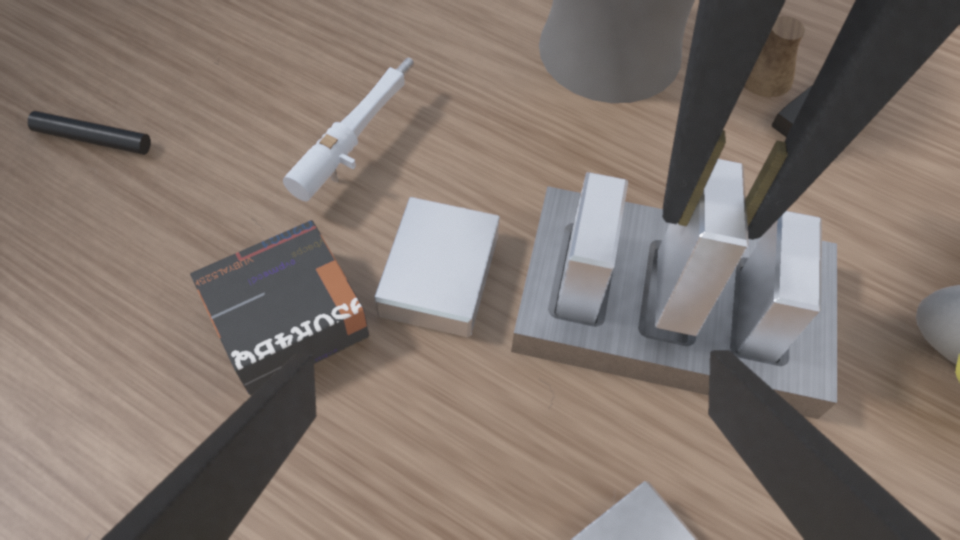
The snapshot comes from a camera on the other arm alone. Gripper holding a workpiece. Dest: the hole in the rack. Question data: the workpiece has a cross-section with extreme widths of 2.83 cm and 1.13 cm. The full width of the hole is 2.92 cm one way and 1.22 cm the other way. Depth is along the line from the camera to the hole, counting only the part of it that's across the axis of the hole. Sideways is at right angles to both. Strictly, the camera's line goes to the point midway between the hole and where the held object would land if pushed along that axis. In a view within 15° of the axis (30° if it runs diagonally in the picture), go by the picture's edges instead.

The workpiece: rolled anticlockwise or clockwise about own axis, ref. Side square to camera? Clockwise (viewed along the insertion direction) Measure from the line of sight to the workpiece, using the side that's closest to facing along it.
anticlockwise
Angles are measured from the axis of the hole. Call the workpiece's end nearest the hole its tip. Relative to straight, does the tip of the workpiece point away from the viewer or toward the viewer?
toward
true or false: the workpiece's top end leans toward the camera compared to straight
false
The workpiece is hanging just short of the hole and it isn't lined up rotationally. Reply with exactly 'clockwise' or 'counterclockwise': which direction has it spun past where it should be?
counterclockwise
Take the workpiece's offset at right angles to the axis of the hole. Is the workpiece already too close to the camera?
Yes
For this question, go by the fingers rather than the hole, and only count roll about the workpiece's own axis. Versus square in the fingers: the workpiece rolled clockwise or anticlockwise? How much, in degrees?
0°
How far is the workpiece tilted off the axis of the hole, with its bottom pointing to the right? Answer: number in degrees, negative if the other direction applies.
0
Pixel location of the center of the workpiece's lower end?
(675, 293)
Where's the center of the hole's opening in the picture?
(672, 291)
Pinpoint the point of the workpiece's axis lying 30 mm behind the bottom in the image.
(713, 217)
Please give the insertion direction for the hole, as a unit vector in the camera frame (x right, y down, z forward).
[-0.02, 0.50, 0.87]
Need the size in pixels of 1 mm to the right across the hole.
3.6
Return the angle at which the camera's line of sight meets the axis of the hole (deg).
33°
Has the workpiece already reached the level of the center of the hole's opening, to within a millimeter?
no
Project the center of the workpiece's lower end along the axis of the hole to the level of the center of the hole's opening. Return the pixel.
(671, 302)
